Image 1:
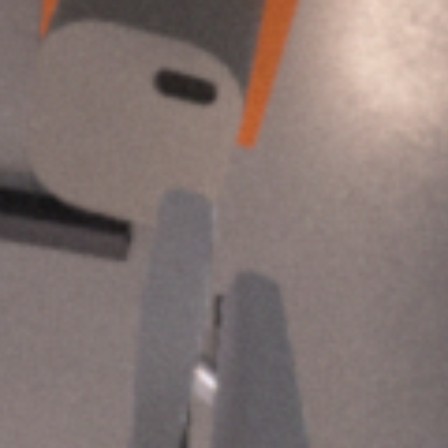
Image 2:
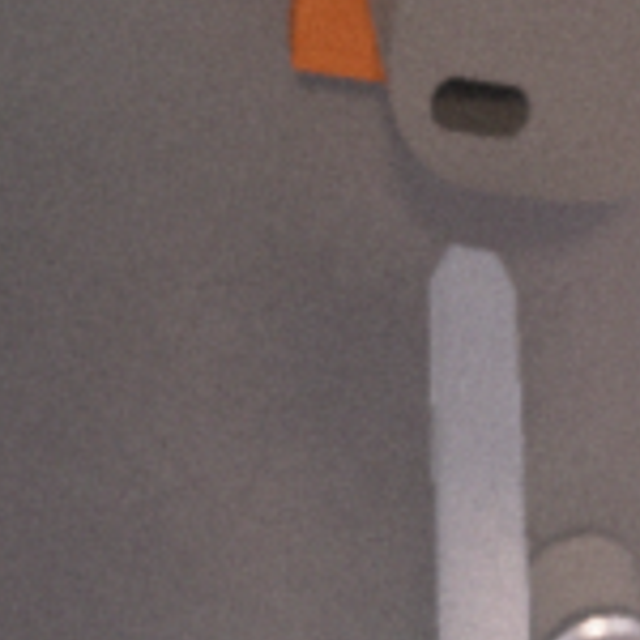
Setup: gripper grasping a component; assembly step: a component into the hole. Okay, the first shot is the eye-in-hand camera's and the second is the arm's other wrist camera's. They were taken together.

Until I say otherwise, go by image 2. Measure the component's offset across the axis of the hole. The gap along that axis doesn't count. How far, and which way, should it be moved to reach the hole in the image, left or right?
5 mm right

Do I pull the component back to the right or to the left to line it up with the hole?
right

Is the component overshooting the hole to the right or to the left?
left

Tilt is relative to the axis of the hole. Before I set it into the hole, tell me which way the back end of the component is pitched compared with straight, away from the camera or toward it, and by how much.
Away from the camera by 19°

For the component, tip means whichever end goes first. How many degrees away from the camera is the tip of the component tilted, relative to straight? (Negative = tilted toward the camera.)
-19°

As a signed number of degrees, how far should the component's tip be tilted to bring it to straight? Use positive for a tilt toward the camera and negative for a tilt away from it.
-19°

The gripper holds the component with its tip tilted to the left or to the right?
The tip is tilted to the right.

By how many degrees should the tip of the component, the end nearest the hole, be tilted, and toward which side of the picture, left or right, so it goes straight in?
12° to the left

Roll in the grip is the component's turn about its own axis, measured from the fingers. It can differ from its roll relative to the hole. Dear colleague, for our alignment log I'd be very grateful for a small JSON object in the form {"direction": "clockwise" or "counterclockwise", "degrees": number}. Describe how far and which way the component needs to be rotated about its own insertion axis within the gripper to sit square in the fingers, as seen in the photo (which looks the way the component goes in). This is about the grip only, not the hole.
{"direction": "clockwise", "degrees": 12}

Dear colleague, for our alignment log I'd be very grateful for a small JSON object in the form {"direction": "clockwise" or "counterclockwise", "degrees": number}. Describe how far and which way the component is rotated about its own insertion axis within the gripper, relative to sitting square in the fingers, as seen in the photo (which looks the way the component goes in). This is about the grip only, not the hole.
{"direction": "counterclockwise", "degrees": 12}

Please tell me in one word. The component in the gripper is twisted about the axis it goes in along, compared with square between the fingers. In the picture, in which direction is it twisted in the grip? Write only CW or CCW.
CCW
